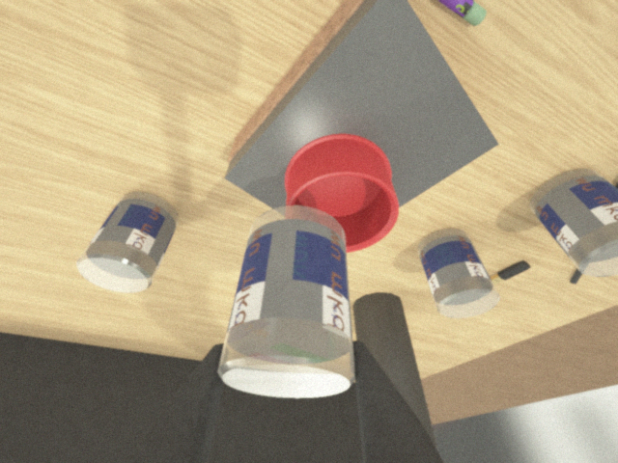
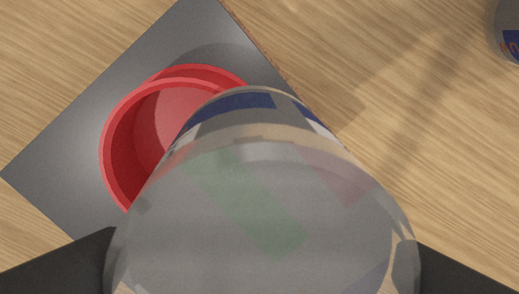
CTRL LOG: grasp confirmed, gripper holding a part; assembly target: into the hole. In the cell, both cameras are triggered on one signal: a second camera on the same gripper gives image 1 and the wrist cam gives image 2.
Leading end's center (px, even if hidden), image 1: (297, 237)
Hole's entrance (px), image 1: (341, 218)
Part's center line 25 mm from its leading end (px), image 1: (294, 277)
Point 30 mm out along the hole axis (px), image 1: (346, 264)
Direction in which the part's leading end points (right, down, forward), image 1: [0.03, -0.75, 0.66]
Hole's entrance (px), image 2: (184, 163)
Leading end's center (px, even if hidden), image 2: (252, 160)
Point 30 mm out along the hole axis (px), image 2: (166, 199)
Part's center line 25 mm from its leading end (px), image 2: (255, 189)
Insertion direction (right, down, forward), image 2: [-0.02, -0.29, 0.96]
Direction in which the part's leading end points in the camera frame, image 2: [-0.06, -0.28, 0.96]
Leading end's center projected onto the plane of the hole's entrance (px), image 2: (252, 153)
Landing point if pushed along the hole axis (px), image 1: (298, 226)
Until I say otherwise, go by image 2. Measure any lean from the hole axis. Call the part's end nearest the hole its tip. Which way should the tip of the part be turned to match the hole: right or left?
Right
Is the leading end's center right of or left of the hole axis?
Right
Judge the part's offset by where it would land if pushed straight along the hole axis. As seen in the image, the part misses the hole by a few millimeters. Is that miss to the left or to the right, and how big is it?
To the right, 22 mm
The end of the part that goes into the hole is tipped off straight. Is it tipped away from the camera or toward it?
away
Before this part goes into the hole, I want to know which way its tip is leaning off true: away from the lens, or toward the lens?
Away from the lens
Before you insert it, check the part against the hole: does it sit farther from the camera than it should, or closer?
Closer
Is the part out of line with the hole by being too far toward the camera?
Yes
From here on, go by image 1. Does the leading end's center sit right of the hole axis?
No
